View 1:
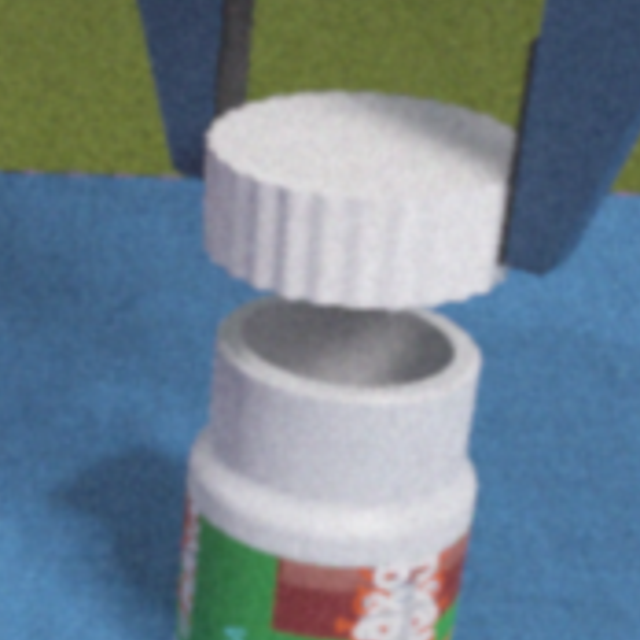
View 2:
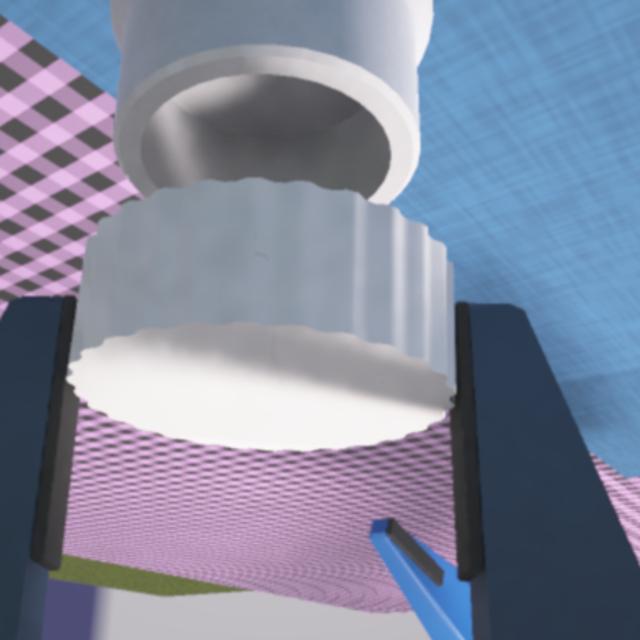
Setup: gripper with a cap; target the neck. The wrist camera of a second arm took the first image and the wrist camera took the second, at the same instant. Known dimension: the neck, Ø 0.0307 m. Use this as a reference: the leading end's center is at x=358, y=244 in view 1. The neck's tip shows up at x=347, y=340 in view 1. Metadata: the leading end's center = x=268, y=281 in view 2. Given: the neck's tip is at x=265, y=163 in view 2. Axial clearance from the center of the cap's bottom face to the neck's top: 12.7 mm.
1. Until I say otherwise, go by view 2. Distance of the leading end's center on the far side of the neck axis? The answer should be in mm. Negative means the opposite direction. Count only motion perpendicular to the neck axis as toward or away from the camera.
1

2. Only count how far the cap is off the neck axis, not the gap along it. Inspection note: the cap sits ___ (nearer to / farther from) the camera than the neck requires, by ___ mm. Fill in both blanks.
Farther from, 1 mm

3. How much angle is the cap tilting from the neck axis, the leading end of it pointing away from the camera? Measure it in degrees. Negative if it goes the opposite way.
-2

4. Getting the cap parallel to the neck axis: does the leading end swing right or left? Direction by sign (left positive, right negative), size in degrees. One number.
1

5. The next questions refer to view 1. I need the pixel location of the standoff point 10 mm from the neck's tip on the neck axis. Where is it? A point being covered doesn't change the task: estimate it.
x=357, y=261

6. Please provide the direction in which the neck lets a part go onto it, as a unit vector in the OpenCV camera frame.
[-0.03, 0.89, 0.45]

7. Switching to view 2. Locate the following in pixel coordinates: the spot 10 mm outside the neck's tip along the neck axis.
x=262, y=249

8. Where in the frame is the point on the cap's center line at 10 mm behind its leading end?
x=262, y=378

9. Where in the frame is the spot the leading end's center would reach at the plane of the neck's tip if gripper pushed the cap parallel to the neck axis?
x=271, y=171

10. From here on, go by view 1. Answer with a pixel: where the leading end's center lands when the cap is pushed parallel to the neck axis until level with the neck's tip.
x=345, y=345
